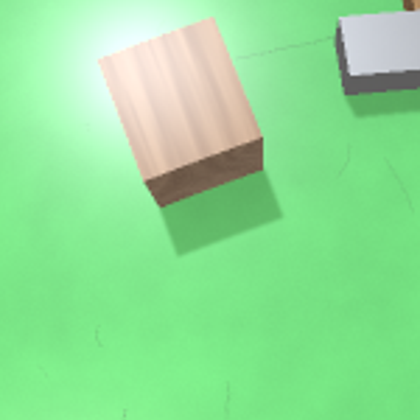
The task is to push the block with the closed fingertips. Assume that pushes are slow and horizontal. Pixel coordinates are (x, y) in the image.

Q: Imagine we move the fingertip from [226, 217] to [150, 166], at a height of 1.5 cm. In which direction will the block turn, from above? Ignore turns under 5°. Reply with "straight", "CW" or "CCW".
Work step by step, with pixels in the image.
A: In the image, it goes mostly left.
The center of mass is at [184, 116]. Projected to the push's height, it's at [186, 121].
The push's line passes below the center of mass.
Pushing left, below the center of mass, turns it clockwise.
Answer: CW
